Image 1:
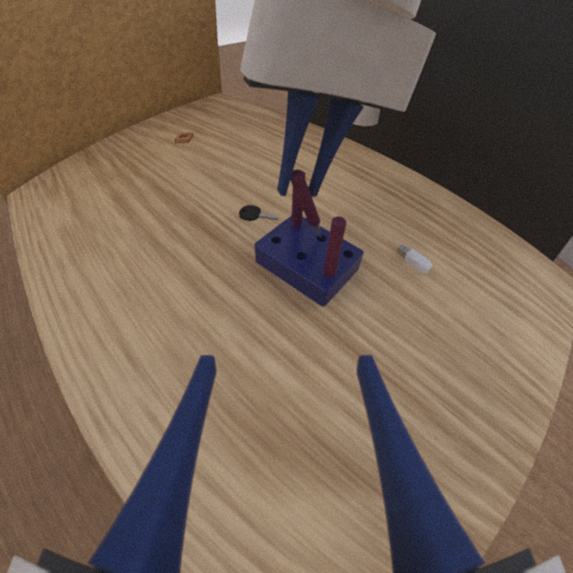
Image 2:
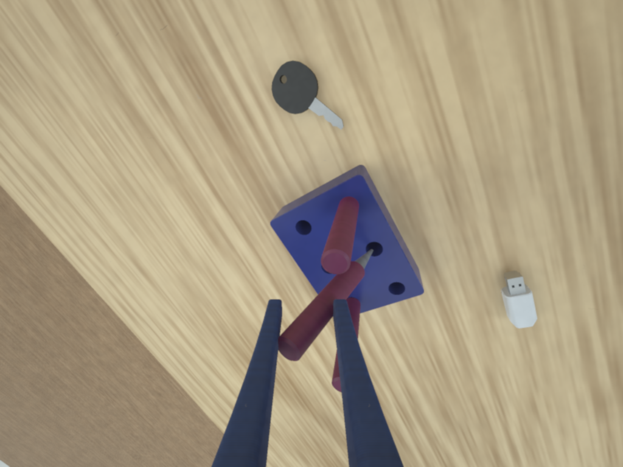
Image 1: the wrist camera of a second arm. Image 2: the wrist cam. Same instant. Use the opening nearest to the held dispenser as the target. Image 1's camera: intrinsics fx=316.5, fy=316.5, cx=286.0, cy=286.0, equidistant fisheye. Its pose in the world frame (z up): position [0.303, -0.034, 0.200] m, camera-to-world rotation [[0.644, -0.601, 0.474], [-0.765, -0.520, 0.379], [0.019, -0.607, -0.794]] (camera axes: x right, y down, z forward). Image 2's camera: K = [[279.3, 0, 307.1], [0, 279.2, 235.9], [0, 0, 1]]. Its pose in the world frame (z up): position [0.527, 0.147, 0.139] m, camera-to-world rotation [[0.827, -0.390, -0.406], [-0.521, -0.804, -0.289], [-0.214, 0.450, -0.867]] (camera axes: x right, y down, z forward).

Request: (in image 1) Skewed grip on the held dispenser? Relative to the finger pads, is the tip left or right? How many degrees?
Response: Right, 33°
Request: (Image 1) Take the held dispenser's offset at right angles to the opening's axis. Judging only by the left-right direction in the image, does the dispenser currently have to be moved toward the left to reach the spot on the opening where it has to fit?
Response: No
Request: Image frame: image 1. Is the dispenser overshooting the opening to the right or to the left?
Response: left
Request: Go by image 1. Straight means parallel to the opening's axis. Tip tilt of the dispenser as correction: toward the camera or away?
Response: As correction, the tip should be tilted 11° toward the camera.
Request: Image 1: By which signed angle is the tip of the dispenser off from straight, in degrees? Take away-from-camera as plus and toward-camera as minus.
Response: +11°
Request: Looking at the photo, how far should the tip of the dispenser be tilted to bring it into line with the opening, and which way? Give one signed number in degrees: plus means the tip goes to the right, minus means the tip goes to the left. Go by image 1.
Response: -18°
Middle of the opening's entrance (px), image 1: (321, 238)
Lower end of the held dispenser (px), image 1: (320, 237)
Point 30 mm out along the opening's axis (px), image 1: (325, 213)
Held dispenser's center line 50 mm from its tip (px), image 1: (306, 200)
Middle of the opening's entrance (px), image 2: (374, 249)
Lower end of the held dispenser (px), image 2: (371, 250)
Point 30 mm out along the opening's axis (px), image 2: (373, 279)
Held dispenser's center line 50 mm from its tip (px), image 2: (329, 300)
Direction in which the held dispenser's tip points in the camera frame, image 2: [0.54, -0.41, 0.73]
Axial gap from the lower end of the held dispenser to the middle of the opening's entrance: 0.0016 m
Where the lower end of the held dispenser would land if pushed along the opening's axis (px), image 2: (371, 249)
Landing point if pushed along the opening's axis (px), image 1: (320, 238)
